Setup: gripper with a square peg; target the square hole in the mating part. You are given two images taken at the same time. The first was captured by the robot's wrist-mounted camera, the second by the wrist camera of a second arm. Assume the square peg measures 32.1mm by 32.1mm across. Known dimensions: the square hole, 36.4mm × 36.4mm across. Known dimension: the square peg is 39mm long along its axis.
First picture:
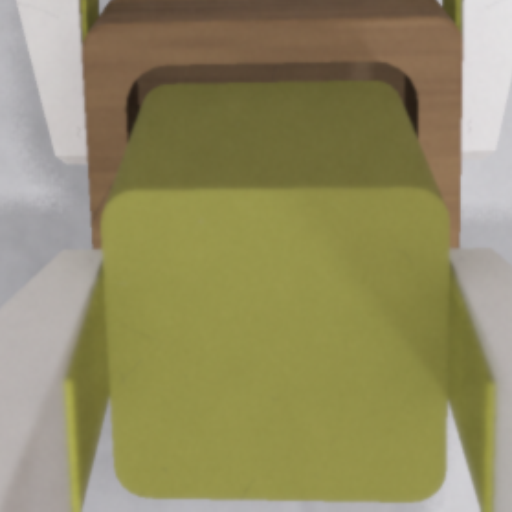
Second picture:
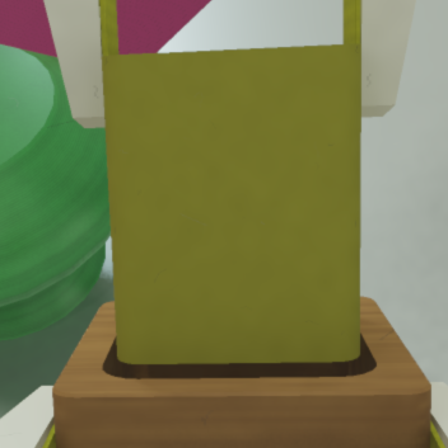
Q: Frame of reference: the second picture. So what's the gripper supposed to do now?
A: It's lined up and straight, so guide it straight in.
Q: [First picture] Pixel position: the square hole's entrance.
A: (272, 202)
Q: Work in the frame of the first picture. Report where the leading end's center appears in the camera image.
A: (272, 205)
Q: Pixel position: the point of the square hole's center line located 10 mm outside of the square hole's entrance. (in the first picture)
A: (273, 230)
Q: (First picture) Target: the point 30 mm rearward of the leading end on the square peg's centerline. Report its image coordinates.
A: (274, 306)
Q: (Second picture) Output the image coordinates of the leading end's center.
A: (236, 328)
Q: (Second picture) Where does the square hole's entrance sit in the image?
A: (236, 336)
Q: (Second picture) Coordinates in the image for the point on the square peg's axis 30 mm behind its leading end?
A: (231, 123)
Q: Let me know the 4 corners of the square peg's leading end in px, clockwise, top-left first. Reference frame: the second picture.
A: (139, 303), (333, 299), (363, 361), (113, 364)
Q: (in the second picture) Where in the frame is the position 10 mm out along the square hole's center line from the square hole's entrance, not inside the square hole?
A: (234, 270)
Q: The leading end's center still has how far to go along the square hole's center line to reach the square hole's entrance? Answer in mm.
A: 1 mm
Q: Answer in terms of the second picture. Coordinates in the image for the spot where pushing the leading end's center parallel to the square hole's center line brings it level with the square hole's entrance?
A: (236, 336)
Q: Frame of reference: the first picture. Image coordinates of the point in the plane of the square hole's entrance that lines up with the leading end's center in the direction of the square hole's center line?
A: (272, 202)
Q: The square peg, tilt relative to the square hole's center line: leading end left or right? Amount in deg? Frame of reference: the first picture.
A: 0 degrees
